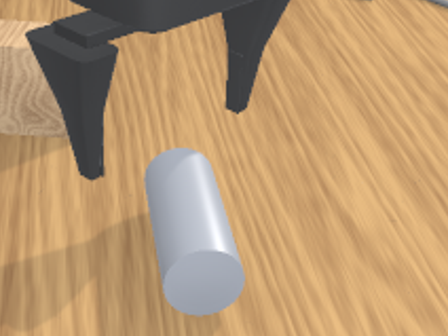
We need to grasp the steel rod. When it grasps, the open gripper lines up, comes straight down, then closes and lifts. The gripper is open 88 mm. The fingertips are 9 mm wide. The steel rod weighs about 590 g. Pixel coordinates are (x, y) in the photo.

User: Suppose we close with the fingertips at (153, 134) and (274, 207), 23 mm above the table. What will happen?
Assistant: It slips out as the fingers close.
